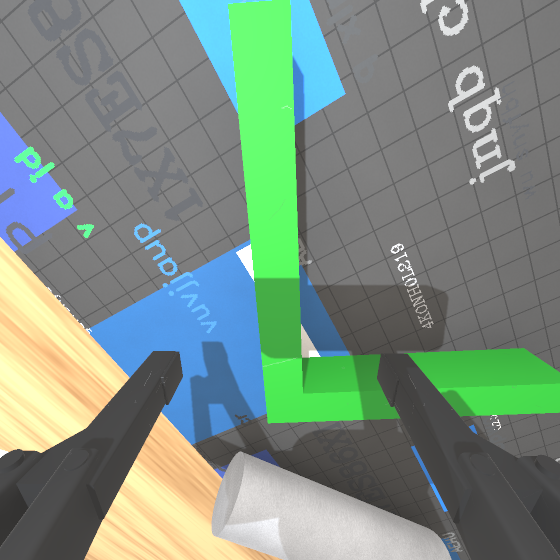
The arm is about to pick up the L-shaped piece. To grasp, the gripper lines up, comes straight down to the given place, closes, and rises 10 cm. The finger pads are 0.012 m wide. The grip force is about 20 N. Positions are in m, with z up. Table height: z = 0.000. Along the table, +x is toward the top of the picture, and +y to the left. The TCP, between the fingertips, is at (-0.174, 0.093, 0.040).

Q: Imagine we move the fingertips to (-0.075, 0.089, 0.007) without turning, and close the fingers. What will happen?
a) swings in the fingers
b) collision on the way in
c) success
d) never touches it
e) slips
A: c

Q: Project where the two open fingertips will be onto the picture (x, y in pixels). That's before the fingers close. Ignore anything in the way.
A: (190, 98) and (394, 99)
